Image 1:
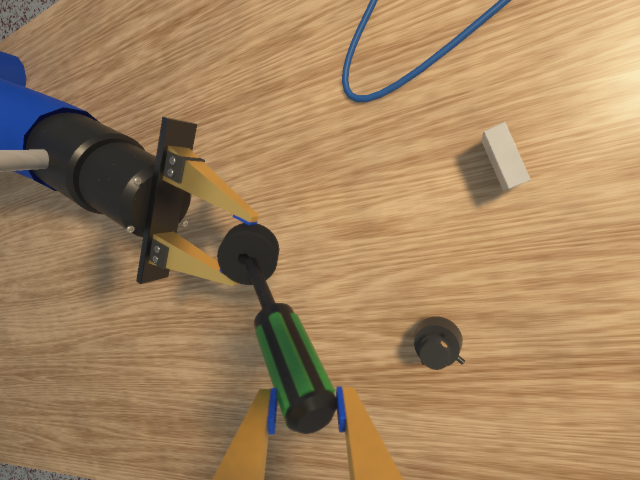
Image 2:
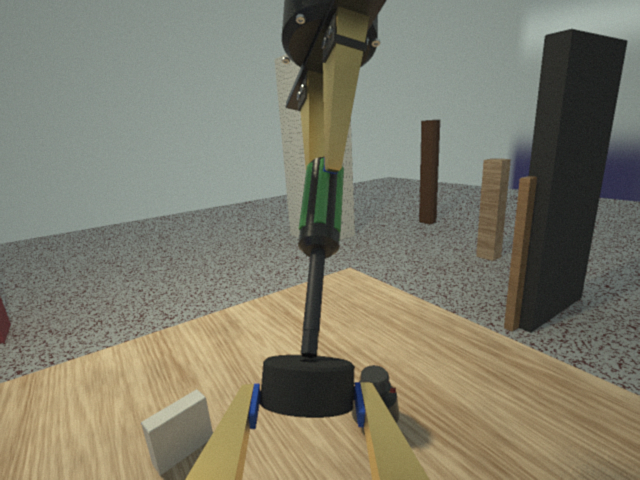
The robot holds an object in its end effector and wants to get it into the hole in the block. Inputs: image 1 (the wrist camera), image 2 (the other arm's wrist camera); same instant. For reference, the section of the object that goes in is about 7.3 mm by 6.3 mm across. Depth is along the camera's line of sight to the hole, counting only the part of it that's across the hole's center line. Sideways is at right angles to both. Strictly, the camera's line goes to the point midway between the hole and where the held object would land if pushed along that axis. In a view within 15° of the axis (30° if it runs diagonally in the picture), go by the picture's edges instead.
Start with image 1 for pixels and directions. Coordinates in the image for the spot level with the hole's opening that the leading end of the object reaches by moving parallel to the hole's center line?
(251, 260)
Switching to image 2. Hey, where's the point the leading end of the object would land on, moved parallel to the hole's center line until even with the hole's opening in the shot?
(308, 359)
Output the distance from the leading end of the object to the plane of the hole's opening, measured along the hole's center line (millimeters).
1.3
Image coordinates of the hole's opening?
(309, 361)
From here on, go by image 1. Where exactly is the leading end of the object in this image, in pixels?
(250, 261)
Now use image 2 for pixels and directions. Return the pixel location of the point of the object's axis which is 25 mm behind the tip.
(313, 298)
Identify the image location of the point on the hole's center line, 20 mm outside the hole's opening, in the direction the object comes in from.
(312, 308)
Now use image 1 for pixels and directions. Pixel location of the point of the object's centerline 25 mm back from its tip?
(260, 286)
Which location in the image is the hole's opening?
(244, 259)
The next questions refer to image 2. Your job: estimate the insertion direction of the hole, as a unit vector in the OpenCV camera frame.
[-0.05, 0.98, -0.20]
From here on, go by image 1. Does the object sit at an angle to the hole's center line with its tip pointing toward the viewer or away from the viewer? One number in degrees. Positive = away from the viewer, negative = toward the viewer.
-1
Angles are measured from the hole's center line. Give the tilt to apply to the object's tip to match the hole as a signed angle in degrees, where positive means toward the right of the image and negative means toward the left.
+22°
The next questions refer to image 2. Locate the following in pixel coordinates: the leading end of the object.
(308, 356)
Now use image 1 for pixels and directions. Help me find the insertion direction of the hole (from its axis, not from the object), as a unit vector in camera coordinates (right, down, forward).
[-0.04, -0.38, 0.92]
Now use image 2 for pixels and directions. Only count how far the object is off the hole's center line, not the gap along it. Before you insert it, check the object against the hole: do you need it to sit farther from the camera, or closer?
Closer
